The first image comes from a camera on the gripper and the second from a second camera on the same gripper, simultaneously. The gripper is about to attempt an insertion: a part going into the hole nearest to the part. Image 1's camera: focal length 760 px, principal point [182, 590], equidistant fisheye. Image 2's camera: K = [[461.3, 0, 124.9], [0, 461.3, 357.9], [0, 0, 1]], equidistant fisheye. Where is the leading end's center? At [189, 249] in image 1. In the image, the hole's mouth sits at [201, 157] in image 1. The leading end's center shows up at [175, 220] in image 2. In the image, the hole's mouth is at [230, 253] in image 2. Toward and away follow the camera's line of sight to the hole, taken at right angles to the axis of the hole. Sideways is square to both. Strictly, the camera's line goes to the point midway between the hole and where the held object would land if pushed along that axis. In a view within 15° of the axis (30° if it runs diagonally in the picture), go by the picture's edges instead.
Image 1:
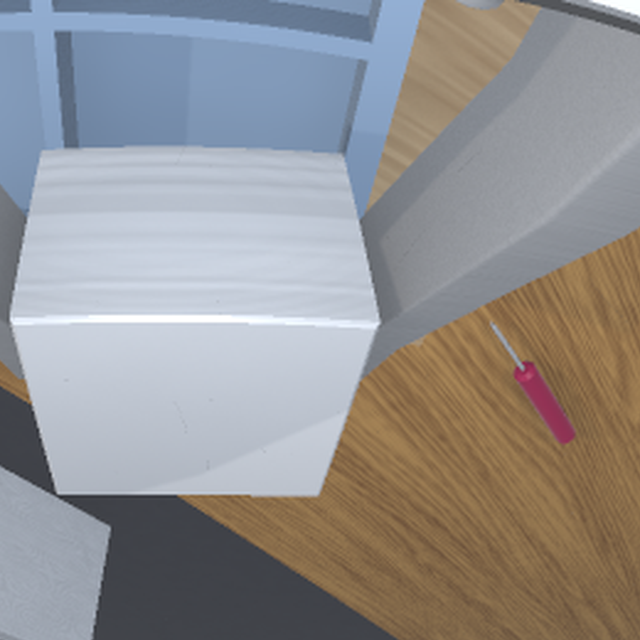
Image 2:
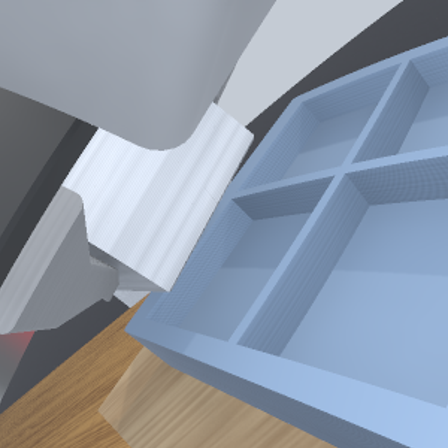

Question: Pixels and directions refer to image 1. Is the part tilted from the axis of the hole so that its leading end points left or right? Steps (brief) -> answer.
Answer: Leading end at [189, 249]
30 mm back along its center line: [191, 353]
If it were straight, that would be at [172, 351]
The difference has a component of 18.4 px right
At about 5.14 px/mm, that's 18.4 / 5.14 = 3.6 mm
Its rear end leans asin(3.6 / 30) = 7° that way, so its leading end points left
So: Left
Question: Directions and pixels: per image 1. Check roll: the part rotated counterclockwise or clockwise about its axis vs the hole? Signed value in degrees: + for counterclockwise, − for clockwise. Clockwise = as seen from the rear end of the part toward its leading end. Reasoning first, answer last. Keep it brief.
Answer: Across its leading end, its midline runs from [61, 251] to [317, 254]
Matched to the hole, that would run from [61, 249] to [316, 256]
So it's rolled about 1° counterclockwise
So: 1
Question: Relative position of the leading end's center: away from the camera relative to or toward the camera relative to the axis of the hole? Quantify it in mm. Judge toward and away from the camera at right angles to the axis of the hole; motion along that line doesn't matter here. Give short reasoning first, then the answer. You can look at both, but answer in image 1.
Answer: Image 1: leading end at [189, 249], hole at [201, 157]
Image 2: leading end at [175, 220], hole at [230, 253]
Let g be the gap along the axis, d the offset away from image 1's camera, and s the offset to the right in image 1
s ≈ 1.0 mm
In image 1 it looks 20.8 mm out along the axis: 0.58 g + 0.81 d = 20.8
In image 2 it looks 21.5 mm out along the axis: 0.93 g + 0.36 d - 0.12 s = 21.5
Solving: g = 18.4 mm, d = 12.5 mm
So: 12.5 mm away
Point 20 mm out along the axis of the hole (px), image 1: [191, 211]
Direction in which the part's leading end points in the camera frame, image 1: [0.00, -0.93, 0.36]
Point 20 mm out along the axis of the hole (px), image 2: [188, 214]
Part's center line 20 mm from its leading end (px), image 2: [128, 188]
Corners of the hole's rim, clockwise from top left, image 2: [231, 198], [335, 175], [227, 341], [144, 318]
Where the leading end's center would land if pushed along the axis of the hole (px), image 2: [212, 254]
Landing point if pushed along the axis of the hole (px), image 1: [198, 198]
